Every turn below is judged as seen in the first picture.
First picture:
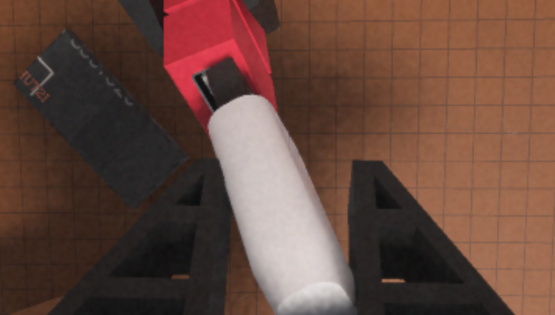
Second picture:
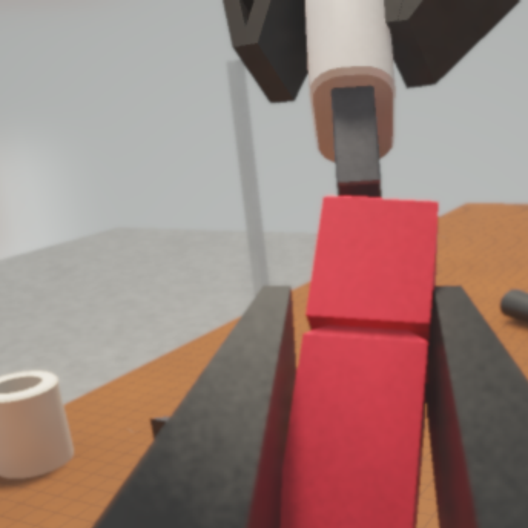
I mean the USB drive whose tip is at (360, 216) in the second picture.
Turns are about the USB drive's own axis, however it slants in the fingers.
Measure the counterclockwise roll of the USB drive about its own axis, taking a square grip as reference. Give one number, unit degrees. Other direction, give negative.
24
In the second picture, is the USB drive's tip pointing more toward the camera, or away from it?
toward
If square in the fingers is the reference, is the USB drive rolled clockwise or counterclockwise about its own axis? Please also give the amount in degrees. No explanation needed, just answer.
24 degrees counterclockwise
